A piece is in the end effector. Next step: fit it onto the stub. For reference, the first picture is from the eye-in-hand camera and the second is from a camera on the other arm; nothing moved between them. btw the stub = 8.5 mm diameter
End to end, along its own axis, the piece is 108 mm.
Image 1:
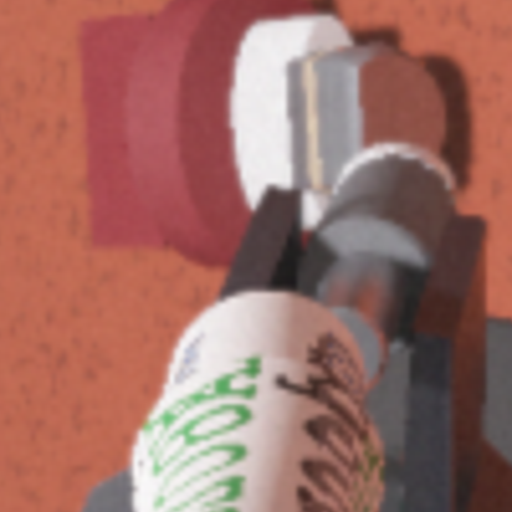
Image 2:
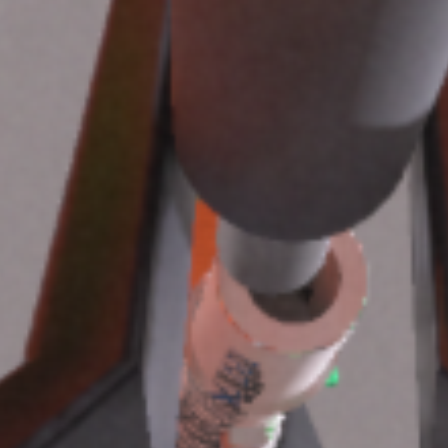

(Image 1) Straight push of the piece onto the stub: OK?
Not yet. Tilt the piece's back end 5° left and 3° toward the top of the picture, pivoting on its leading end. Move the piece 2.6 mm right and 5.0 mm toward the bottom of the picture. Then guide it straight on.
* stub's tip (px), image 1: (339, 354)
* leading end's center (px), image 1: (268, 382)
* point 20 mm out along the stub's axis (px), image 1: (318, 410)
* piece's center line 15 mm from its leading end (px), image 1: (262, 443)
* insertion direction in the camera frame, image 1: [-0.09, -0.15, 0.99]
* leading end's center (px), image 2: (293, 275)
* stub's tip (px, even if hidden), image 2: (271, 240)
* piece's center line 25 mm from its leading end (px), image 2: (257, 339)
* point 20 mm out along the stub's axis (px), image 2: (260, 298)
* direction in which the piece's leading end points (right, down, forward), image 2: [0.17, -0.46, -0.87]
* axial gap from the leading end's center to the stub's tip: 30.4 mm
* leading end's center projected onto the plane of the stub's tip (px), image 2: (315, 184)
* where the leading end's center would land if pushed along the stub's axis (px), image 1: (308, 301)
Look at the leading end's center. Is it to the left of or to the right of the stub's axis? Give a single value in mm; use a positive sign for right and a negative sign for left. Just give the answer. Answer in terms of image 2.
2.4
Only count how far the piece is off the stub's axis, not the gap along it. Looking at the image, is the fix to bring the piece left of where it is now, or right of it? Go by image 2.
The fix is to bring it left.
